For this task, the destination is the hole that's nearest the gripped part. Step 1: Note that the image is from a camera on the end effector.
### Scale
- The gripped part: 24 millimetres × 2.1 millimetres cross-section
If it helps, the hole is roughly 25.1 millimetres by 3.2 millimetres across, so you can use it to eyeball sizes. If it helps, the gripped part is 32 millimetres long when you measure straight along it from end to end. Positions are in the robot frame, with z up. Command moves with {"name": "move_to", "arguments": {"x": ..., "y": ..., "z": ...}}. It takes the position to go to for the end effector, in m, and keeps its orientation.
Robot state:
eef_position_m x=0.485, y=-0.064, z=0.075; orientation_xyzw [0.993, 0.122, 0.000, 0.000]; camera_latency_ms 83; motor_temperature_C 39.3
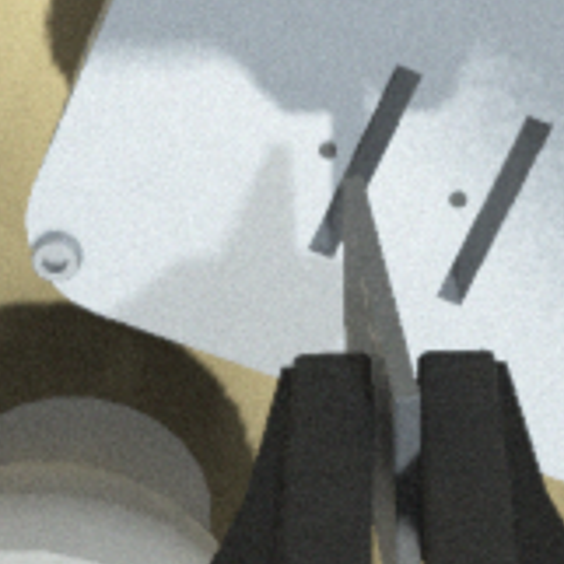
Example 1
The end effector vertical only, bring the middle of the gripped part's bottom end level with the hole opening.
{"name": "move_to", "arguments": {"x": 0.485, "y": -0.064, "z": 0.052}}
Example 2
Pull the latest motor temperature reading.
39.3 C
